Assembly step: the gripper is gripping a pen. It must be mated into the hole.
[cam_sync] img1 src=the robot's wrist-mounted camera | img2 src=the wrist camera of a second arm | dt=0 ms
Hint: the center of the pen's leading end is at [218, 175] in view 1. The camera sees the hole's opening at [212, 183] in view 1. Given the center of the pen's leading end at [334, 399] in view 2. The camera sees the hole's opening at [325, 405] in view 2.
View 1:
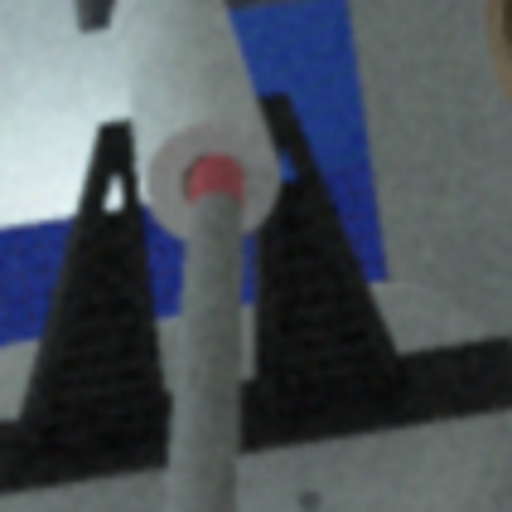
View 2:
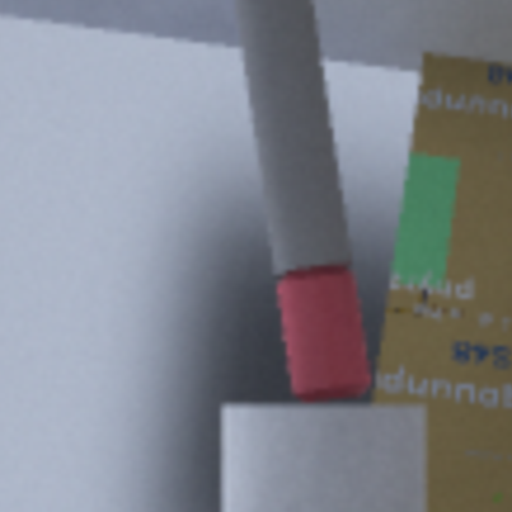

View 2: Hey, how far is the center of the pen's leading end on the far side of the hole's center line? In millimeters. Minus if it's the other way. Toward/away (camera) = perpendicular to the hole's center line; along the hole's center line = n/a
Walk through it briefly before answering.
View 2: leading end at [334, 399], hole at [325, 405]
View 1: leading end at [218, 175], hole at [212, 183]
Let g be the gap along the axis, d the offset away from view 2's camera, and s the offset to the right in view 2
s ≈ 0.8 mm
In view 2 it looks 0.6 mm out along the axis: 1.0 g = 0.6
In view 1 it looks -0.8 mm out along the axis: 0.48 g - 0.87 d + 0.15 s = -0.8
Solving: g = 0.6 mm, d = 1.4 mm
So: 1.4
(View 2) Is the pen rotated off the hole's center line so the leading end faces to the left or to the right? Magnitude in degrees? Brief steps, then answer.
Leading end at [334, 399]
30 mm back along its center line: [285, 77]
If it were straight, that would be at [334, 71]
The difference has a component of 49.4 px to the left
At about 10.8 px/mm, that's 49.4 / 10.8 = 4.6 mm
Its back end leans asin(4.6 / 30) = 9° that way, so its leading end points to the right
So: Right, 9 deg
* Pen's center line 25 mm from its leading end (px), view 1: [213, 266]
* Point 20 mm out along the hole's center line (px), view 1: [232, 257]
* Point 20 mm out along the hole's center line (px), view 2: [325, 185]
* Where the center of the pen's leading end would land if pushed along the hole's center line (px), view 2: [334, 405]
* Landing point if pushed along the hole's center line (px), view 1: [218, 173]
